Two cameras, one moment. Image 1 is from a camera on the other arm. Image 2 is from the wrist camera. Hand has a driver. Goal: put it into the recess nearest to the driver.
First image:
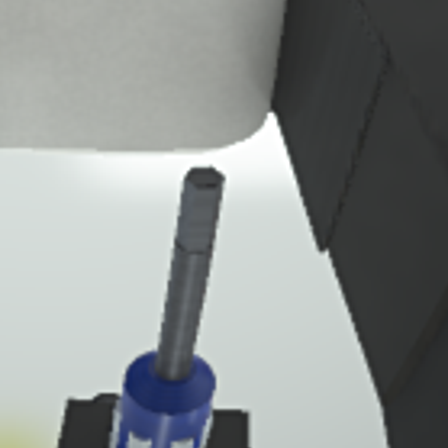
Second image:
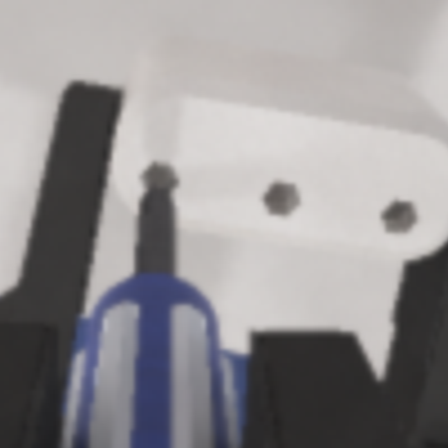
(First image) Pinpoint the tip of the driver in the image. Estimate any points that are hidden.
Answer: (204, 174)
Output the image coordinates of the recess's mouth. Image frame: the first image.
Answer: (208, 129)
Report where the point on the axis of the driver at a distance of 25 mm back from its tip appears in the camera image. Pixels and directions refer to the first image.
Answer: (181, 322)
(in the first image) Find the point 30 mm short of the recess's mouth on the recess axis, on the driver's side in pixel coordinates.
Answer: (180, 313)
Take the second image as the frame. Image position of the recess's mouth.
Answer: (159, 180)
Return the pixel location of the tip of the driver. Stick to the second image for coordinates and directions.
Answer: (157, 202)
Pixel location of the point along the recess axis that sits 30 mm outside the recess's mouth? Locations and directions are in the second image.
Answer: (157, 268)
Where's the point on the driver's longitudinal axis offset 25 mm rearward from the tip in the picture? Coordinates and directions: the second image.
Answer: (155, 280)
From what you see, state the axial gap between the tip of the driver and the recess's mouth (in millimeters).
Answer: 5.5 mm
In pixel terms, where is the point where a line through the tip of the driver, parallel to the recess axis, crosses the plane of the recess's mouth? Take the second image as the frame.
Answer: (157, 188)
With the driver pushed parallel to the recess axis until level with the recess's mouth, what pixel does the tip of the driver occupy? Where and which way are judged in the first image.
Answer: (210, 135)
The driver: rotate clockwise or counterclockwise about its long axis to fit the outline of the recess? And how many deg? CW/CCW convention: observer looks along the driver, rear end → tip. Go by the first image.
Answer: Can't tell exactly from this view: somewhere between 8° clockwise and 23° counterclockwise. I'd look again from closer, or from another side.
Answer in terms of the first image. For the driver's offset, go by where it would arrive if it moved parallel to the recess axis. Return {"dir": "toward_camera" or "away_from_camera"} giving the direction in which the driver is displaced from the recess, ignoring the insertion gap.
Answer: {"dir": "toward_camera"}
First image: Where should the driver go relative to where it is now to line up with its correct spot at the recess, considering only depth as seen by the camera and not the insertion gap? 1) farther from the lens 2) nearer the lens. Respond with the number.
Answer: 1
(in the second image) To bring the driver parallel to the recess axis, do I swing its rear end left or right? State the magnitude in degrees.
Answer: 0°
